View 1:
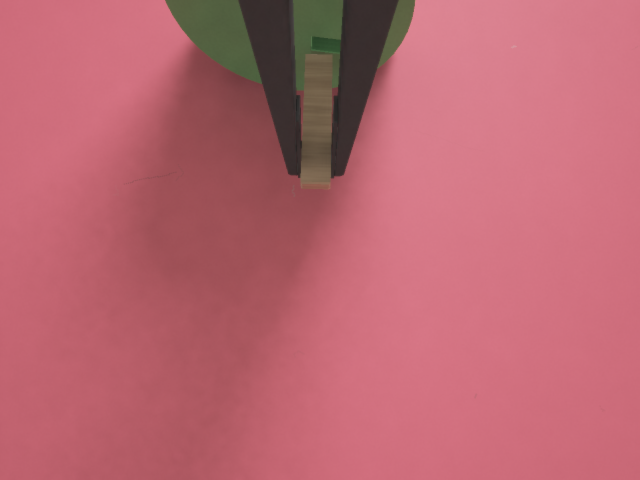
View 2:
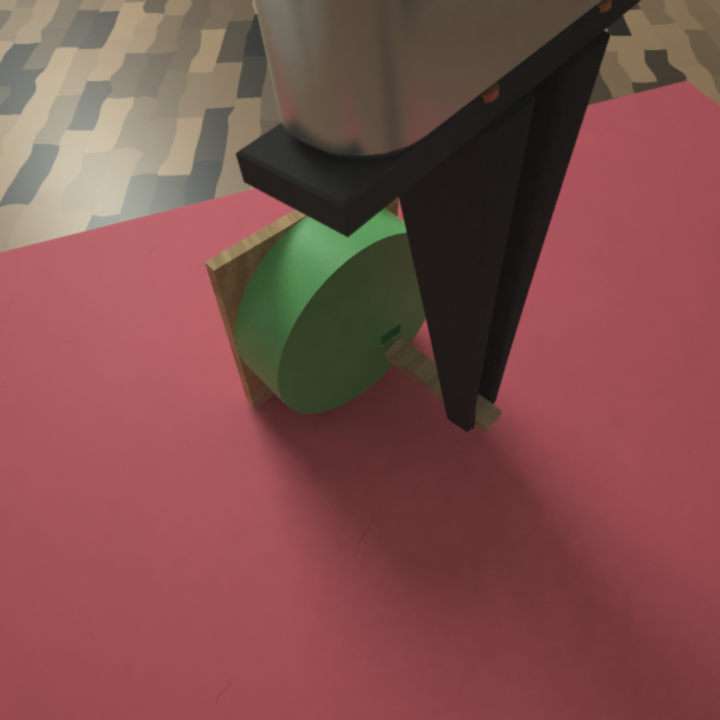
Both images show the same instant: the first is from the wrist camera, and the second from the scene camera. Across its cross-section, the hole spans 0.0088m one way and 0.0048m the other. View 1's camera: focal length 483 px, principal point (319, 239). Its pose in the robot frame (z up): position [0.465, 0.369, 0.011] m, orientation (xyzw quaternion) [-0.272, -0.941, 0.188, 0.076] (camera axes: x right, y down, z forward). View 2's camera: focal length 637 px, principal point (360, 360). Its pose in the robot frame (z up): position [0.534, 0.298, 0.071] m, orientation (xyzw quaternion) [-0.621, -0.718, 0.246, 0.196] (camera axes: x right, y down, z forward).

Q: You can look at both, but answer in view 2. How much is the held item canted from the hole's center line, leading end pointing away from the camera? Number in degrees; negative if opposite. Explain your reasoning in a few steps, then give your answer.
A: If it were straight, the held item would be seen about 64° from end-on
It's seen about 70° from end-on
Its rear end leans 70 - 64 = 6° away from the camera, so its leading end points toward the camera
Answer: -6
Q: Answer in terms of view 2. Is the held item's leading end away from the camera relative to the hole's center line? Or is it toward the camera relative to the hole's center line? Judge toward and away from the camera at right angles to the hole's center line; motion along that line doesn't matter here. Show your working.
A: View 2: leading end at (392, 347), hole at (391, 334)
View 1: leading end at (319, 57), hole at (327, 45)
Let g be the gap along the axis, d the offset away from view 2's camera, and s the offset downward in view 2
s ≈ 2.9 mm
In view 2 it looks 2.8 mm out along the axis: 0.89 g + 0.45 d = 2.8
In view 1 it looks -1.8 mm across the axis (right is positive): 0.53 d - 0.85 s = -1.8
Solving: g = 2.5 mm, d = 1.3 mm
Answer: away
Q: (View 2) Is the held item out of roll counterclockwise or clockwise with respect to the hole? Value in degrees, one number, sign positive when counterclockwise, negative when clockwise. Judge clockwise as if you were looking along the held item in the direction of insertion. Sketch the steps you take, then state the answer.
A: Across its leading end, its midline runs from (385, 353) to (398, 340)
Matched to the hole, that would run from (385, 353) to (398, 341)
So it's rolled about 2° counterclockwise
Answer: 2
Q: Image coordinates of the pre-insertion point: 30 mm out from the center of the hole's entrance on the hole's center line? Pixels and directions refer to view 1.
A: (314, 131)
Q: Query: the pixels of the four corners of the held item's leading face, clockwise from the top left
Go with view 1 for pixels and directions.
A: (307, 54), (331, 54), (330, 61), (307, 60)
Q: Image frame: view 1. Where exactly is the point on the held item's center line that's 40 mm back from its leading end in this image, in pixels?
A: (315, 182)
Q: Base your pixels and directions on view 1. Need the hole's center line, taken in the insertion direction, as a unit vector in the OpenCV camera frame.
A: [0.12, -0.91, 0.40]
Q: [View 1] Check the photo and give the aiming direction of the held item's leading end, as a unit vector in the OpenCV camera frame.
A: [0.02, -0.94, 0.35]
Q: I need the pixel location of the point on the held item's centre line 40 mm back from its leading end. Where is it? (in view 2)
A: (490, 419)
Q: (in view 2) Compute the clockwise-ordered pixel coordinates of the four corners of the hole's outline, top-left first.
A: (381, 337), (400, 323), (400, 332), (381, 346)
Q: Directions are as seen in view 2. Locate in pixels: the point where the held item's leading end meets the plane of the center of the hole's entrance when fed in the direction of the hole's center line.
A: (386, 342)
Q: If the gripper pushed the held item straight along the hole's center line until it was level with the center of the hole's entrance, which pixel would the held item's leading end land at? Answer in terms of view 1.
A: (320, 51)
